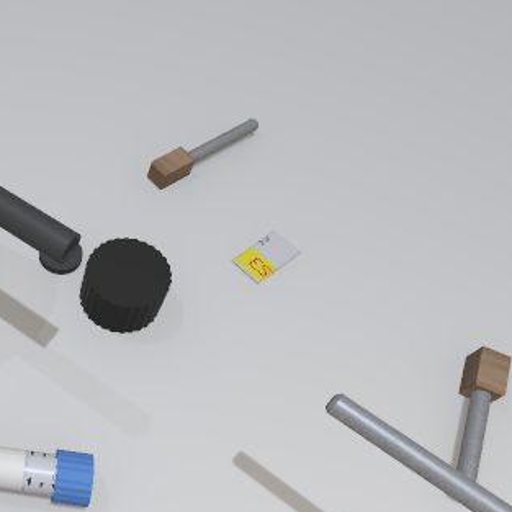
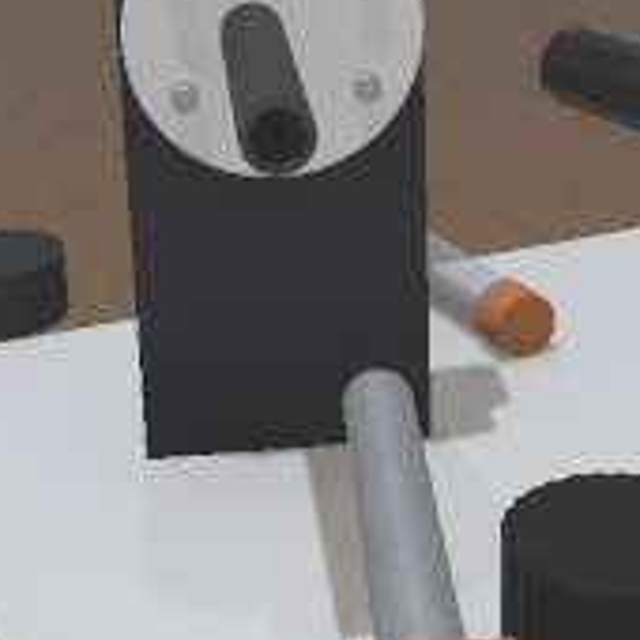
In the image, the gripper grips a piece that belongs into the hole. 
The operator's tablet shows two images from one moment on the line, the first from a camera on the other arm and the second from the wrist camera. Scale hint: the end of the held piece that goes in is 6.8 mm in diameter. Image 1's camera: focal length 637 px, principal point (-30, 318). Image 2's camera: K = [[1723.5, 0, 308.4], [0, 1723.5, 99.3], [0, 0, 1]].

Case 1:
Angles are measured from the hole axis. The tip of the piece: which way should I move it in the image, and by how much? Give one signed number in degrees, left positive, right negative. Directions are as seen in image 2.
3°
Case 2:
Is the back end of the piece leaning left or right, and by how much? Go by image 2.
Left, 3°
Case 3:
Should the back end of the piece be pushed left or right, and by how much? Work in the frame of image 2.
Right, 3°
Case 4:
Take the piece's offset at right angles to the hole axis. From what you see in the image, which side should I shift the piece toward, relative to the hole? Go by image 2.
The left
